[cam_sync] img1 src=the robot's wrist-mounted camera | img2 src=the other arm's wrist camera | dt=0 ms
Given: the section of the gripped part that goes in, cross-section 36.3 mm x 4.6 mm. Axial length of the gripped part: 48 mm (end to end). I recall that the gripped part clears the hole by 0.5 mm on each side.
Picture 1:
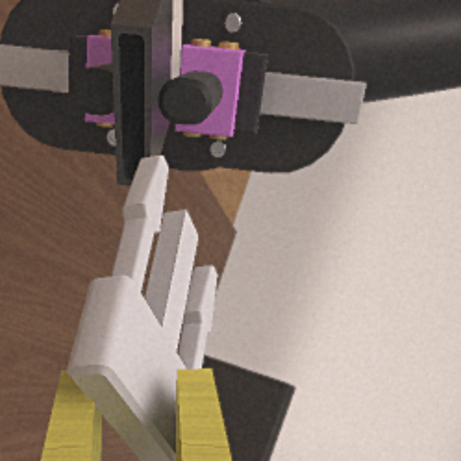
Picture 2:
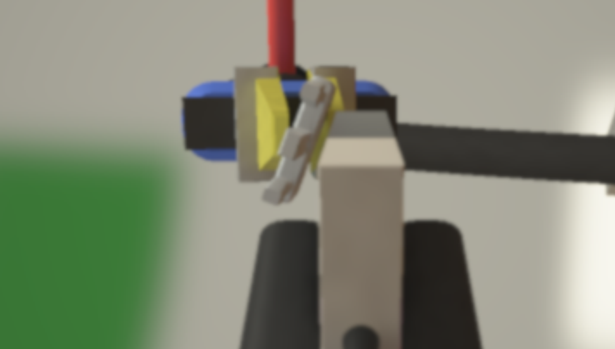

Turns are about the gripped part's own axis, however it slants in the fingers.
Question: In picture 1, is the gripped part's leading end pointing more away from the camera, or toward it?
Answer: away

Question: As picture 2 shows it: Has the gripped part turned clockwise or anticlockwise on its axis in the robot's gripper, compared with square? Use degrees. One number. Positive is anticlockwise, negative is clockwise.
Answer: -22

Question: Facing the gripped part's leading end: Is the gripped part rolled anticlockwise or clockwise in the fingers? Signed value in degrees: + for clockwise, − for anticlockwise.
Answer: 22

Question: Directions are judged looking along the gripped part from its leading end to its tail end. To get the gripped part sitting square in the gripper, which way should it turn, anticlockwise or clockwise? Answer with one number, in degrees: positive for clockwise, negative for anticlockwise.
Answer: -22
